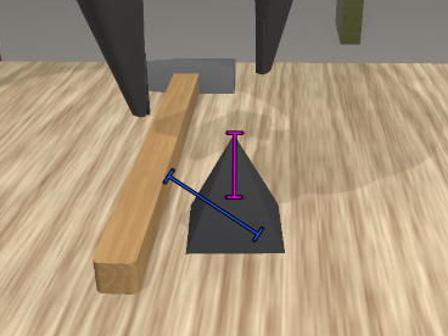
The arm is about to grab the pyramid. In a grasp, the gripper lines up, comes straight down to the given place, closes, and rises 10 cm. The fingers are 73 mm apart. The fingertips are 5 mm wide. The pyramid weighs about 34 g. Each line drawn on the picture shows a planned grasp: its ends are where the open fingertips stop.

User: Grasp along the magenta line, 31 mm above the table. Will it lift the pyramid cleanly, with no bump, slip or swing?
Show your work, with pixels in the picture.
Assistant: Open fingertips: [234, 197] and [234, 132]
Way in: clear.
The fingers overlap it by 19 mm from their tips.
Width at the pads: 18 mm
Once gripped, the pads press on it about 25° from head-on.
Weight: about 34 g
Center of mass: [234, 205], 0 mm horizontally from the middle of where it's gripped
The pads can hold that.
Answer: Yes
